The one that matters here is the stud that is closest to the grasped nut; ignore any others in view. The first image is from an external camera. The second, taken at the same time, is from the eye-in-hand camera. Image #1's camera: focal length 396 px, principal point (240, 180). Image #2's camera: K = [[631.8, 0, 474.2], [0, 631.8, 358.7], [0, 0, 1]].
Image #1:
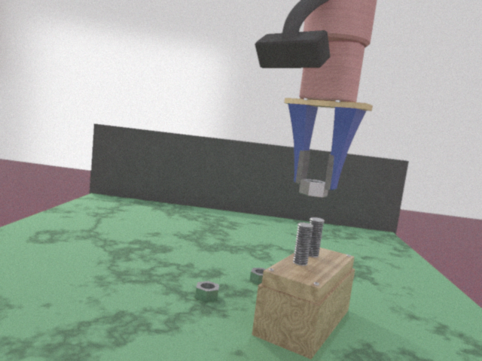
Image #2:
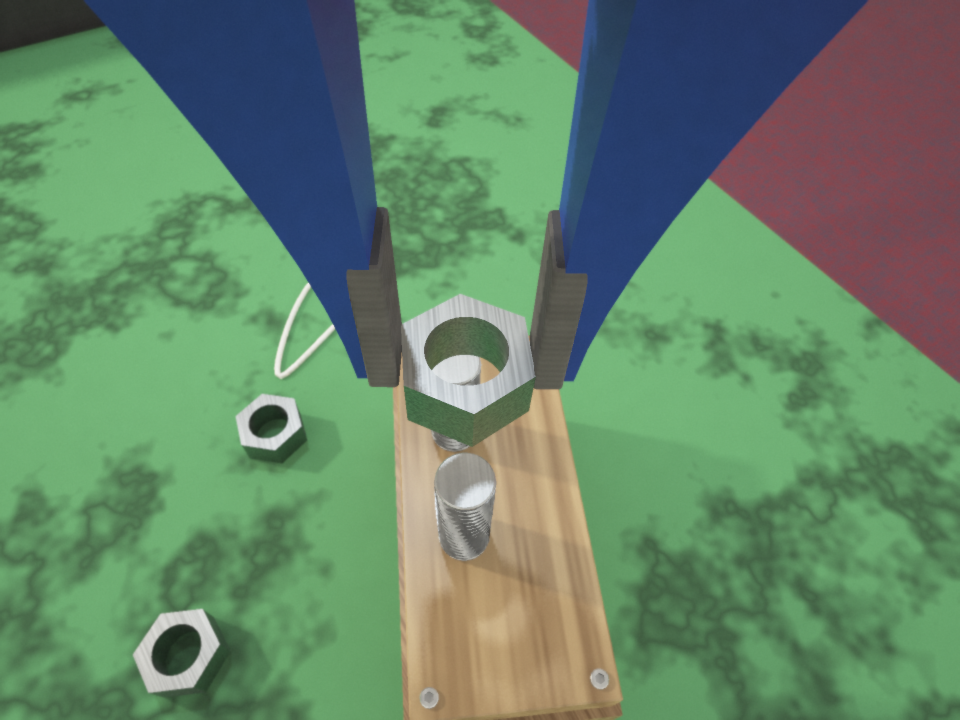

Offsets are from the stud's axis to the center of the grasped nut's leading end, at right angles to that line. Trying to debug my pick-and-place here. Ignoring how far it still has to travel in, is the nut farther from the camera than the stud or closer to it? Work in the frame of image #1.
Farther
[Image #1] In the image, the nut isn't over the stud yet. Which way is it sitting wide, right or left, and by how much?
Right, 3 mm
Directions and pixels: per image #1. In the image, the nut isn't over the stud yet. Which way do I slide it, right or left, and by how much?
Left, 3 mm
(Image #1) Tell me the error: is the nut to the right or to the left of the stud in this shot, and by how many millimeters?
To the right, 3 millimeters
